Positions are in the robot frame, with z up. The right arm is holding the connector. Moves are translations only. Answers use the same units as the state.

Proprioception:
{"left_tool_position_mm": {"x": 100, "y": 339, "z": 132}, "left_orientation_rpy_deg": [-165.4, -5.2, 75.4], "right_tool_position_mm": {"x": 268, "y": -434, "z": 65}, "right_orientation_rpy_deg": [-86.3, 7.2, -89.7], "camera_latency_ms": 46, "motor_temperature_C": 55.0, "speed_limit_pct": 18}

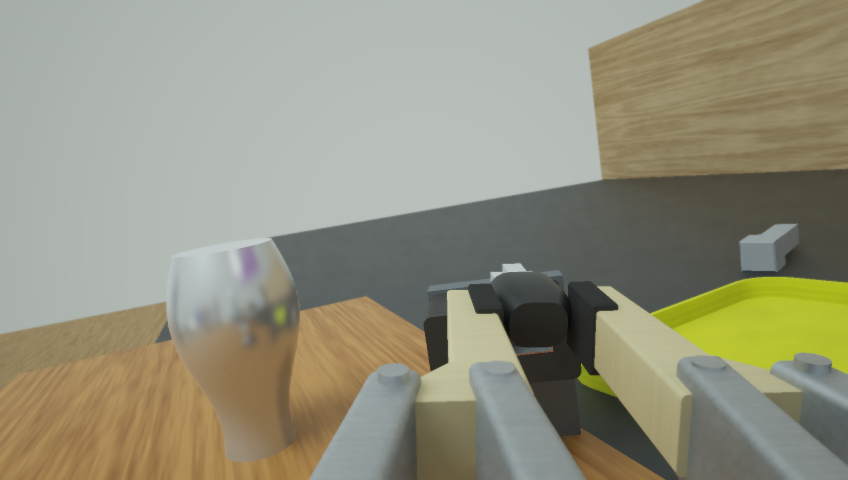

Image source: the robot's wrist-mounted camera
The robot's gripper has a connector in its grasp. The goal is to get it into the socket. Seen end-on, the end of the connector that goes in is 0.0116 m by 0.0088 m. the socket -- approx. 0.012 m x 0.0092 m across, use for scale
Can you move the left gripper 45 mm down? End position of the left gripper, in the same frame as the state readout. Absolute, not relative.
{"x": 100, "y": 339, "z": 87}
